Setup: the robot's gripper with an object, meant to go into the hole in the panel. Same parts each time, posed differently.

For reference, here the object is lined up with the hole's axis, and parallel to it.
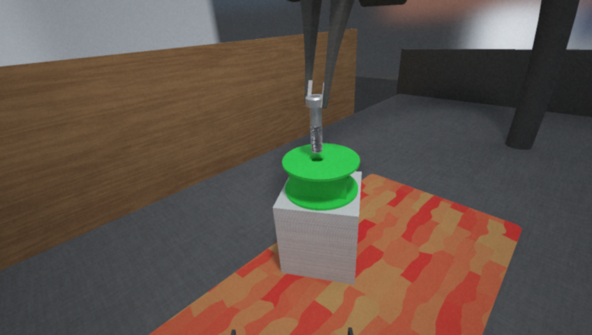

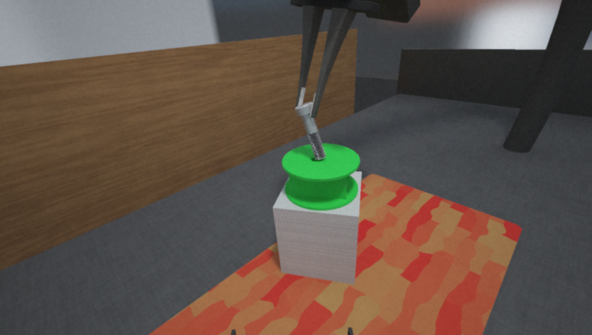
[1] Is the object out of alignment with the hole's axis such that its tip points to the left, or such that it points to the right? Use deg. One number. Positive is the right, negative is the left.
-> 16.0
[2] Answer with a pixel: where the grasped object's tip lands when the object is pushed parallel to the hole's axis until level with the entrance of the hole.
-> (320, 159)

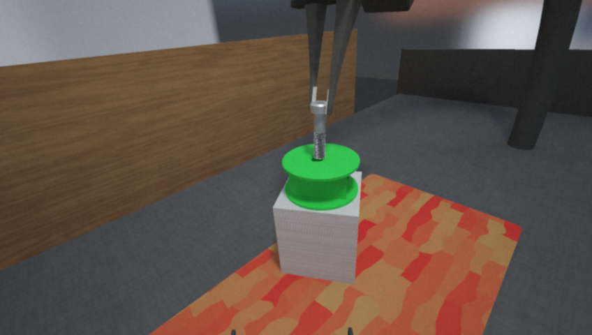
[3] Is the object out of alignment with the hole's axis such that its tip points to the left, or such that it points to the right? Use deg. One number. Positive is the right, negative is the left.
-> -1.7
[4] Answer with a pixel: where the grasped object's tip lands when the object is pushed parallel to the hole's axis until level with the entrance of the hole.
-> (319, 159)

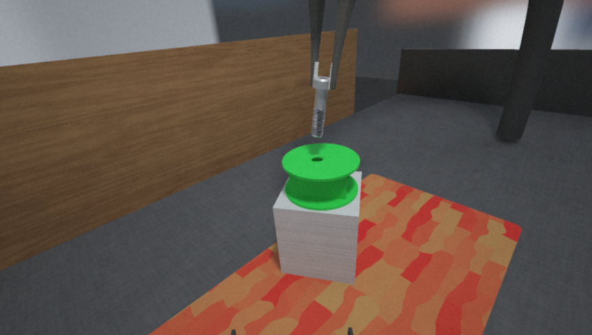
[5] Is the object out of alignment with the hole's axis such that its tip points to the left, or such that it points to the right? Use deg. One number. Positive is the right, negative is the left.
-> -7.4
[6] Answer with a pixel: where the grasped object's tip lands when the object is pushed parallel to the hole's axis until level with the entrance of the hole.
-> (317, 156)

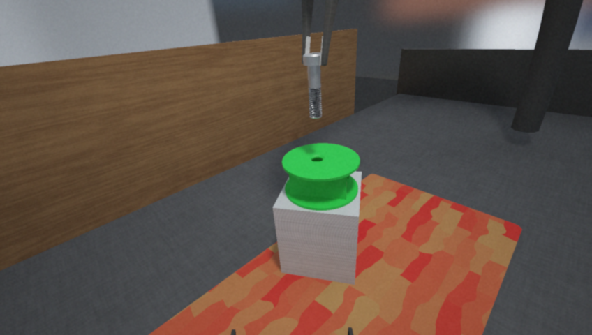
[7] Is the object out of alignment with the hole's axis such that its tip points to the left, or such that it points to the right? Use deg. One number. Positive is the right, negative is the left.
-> 0.4
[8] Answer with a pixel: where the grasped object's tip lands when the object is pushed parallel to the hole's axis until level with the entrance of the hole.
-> (317, 158)

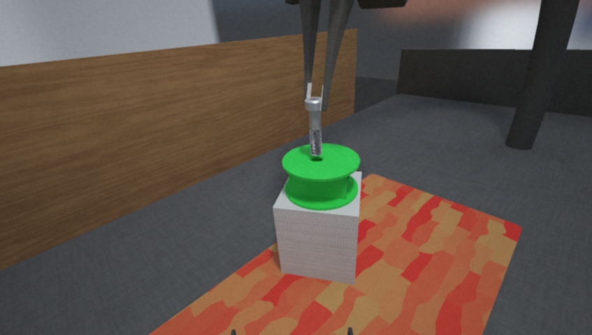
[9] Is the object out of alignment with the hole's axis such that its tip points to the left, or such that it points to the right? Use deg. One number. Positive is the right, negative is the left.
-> 0.1
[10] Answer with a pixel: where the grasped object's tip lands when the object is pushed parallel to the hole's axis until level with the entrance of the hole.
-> (316, 158)

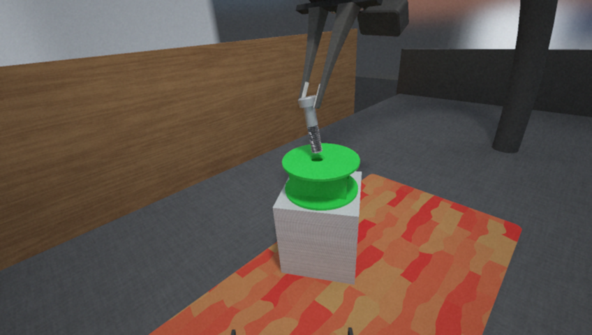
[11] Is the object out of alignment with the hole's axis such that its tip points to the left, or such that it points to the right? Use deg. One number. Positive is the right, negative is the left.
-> 8.2
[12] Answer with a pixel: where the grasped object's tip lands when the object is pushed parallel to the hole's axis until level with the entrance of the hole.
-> (317, 157)

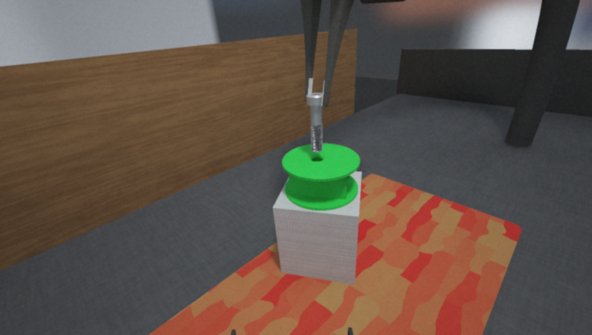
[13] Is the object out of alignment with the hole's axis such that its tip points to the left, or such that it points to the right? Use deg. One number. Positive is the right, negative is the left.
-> -0.7
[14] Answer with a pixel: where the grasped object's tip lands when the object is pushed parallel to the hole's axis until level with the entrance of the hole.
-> (317, 158)
